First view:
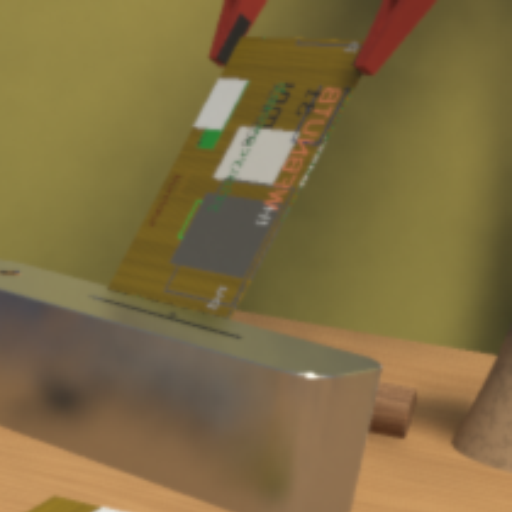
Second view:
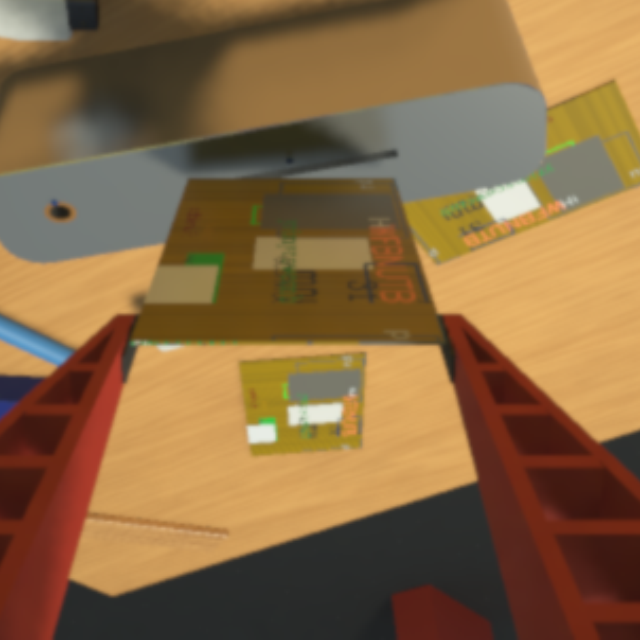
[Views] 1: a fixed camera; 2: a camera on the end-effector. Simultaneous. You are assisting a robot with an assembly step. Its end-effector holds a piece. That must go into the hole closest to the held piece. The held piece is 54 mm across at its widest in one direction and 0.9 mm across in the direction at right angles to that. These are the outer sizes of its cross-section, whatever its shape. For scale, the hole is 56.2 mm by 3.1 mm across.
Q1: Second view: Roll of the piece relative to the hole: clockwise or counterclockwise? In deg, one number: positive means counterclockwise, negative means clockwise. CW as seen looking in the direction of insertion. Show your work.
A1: Across its tip, its midline runs from (193, 179) to (389, 179)
Matched to the hole, that would run from (196, 198) to (387, 160)
So it's rolled about 12° clockwise
Answer: -12
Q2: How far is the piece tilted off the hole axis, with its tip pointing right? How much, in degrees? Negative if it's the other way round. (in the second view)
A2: 2
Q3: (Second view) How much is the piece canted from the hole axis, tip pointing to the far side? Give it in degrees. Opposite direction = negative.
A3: 29
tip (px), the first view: (166, 303)
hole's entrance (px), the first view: (163, 316)
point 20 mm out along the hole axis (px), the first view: (174, 248)
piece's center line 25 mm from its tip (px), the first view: (206, 227)
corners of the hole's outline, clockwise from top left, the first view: (87, 296), (94, 296), (244, 337), (237, 338)
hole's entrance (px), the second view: (292, 171)
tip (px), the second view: (291, 179)
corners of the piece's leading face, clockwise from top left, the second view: (193, 177), (389, 177), (389, 181), (193, 181)
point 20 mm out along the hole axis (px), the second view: (297, 230)
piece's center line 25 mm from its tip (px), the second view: (290, 214)
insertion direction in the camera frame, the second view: [-0.07, -0.70, 0.71]
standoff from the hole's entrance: 3.6 mm
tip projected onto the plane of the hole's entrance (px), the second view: (290, 169)
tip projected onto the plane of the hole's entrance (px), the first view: (164, 315)
